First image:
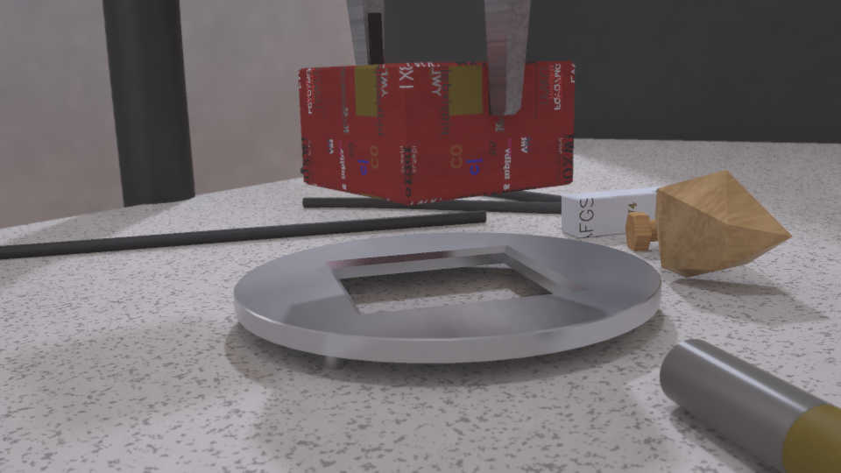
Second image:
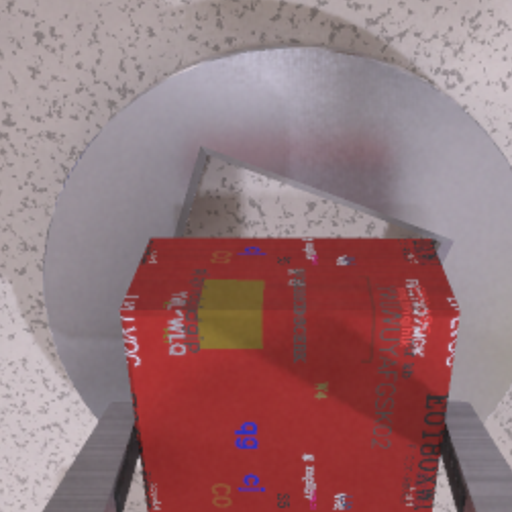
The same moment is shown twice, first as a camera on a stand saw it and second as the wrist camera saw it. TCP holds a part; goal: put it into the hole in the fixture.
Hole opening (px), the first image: [444, 274]
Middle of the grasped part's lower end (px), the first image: [434, 184]
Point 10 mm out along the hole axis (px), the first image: [443, 241]
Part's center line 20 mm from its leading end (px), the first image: [432, 114]
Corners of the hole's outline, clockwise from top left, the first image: [331, 262], [503, 246], [578, 289], [364, 311]
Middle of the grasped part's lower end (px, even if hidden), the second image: [290, 357]
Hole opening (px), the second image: [284, 311]
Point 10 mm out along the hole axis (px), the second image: [284, 329]
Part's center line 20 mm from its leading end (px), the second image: [290, 408]
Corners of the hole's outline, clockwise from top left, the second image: [206, 157], [443, 245], [347, 435], [141, 371]
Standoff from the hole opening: 26.9 mm
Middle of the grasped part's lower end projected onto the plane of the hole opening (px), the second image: [290, 305]
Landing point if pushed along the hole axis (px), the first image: [437, 274]

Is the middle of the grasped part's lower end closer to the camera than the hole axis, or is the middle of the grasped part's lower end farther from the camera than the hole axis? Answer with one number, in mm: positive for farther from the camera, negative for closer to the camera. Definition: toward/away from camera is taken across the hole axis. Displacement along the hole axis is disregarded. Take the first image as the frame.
0.3

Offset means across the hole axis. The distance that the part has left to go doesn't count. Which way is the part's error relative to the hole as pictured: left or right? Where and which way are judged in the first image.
Left

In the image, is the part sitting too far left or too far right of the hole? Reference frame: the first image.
Left

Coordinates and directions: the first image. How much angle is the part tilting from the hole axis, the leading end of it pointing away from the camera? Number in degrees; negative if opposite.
0

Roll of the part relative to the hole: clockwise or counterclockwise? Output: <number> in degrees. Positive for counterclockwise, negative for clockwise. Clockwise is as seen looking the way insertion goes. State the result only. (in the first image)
20

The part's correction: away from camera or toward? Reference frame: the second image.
Away from the camera.

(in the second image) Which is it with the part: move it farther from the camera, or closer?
Move it farther from the camera, 1.5 mm.
